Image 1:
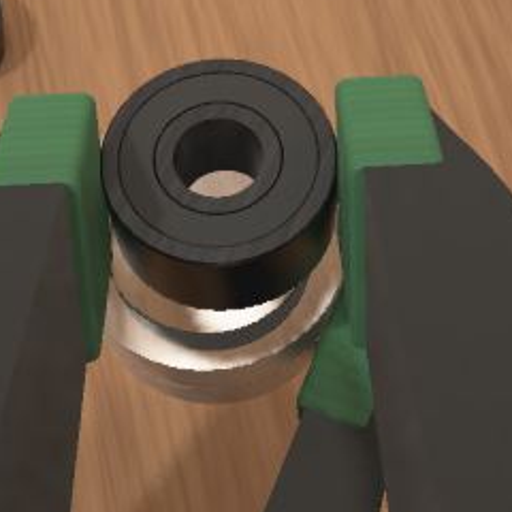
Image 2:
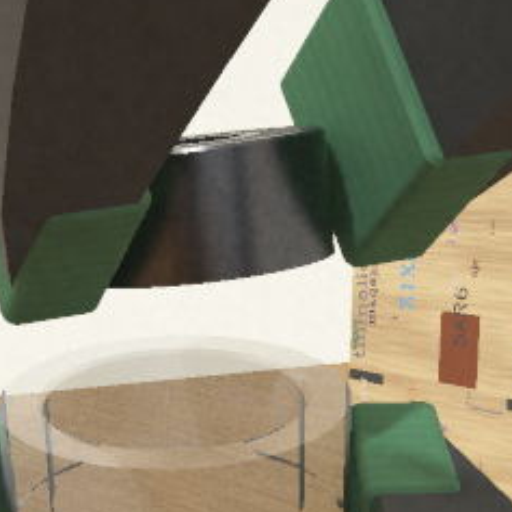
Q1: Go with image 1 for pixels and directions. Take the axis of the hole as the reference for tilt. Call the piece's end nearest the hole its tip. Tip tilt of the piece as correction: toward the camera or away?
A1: As correction, the tip should be tilted 11° away from the camera.
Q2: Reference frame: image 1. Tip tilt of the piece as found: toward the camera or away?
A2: As found, the tip is tilted 11° toward the camera.
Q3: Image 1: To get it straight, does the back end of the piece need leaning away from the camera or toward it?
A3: Toward the camera
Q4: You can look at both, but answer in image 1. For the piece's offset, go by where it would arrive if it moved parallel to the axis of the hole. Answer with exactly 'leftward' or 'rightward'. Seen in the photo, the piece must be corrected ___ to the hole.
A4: leftward
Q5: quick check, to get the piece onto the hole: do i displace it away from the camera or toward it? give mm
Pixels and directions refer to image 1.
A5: away from the camera, 2.2 mm
